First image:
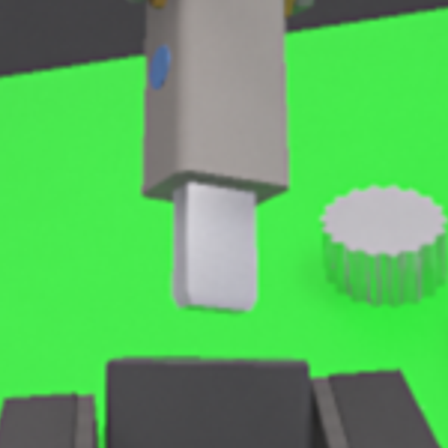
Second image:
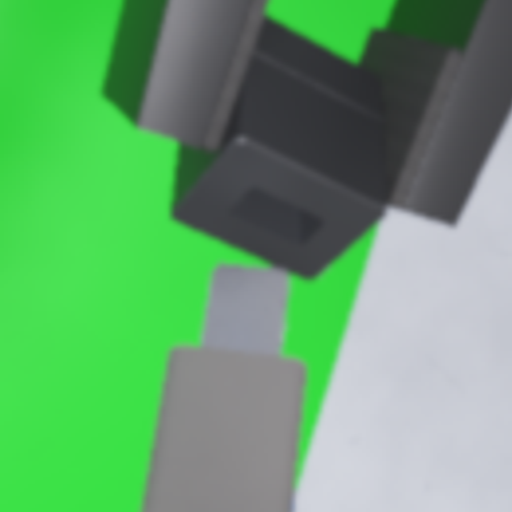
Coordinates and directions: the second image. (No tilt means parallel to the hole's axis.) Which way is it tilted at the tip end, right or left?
right

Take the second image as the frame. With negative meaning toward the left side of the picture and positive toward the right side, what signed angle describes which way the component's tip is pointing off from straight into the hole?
+4°

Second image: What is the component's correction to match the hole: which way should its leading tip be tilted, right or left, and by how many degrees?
Left, 4 degrees

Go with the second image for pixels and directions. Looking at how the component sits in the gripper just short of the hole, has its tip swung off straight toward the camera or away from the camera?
Its tip has swung 8° toward the camera.

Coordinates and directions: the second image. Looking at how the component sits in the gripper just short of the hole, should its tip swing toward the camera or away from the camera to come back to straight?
Its tip should swing 8° away from the camera.

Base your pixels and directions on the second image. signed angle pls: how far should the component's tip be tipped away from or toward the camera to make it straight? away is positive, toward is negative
+8°

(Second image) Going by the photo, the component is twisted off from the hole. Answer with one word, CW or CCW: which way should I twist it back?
CW

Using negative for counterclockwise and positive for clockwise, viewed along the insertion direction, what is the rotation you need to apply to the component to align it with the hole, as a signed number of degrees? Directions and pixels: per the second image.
+31°

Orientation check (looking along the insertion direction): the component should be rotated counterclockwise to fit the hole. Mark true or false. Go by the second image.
False

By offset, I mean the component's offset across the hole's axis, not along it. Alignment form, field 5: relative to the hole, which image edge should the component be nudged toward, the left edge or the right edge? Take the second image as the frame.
Right edge

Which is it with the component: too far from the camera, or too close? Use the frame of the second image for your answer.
Too far from the camera, 4.3 mm.
